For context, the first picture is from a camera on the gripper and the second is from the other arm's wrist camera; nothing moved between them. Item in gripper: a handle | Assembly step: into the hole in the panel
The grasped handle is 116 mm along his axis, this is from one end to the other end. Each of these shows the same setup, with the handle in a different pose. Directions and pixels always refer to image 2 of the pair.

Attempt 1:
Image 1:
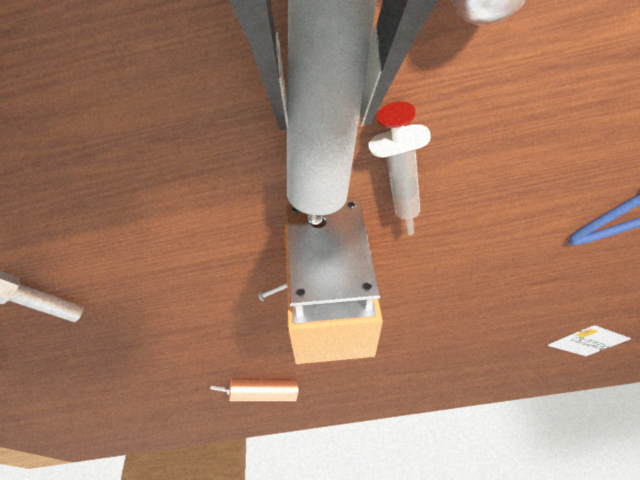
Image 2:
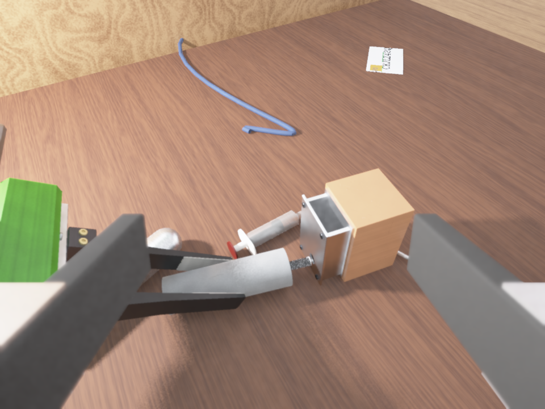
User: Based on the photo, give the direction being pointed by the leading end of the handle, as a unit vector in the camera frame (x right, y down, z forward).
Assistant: [0.97, -0.21, 0.15]
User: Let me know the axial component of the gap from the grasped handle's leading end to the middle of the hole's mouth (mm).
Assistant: 3

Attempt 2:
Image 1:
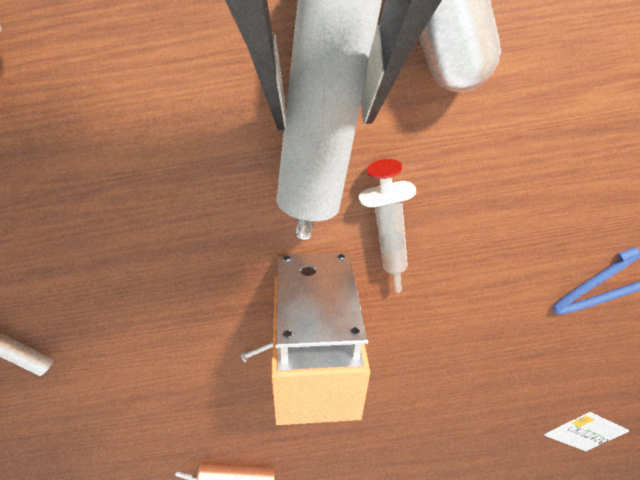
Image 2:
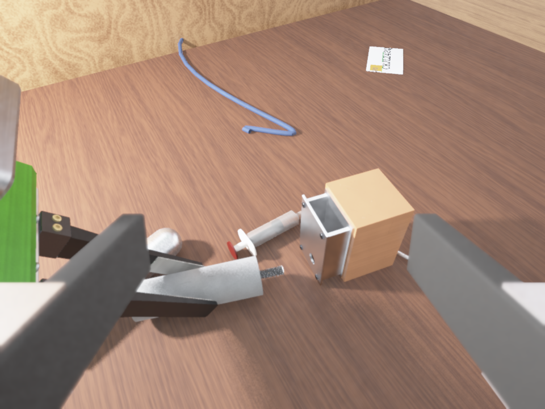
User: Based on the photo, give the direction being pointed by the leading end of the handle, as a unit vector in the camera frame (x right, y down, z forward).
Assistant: [0.97, -0.18, 0.13]
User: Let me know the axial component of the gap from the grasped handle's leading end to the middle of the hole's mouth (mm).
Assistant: 27
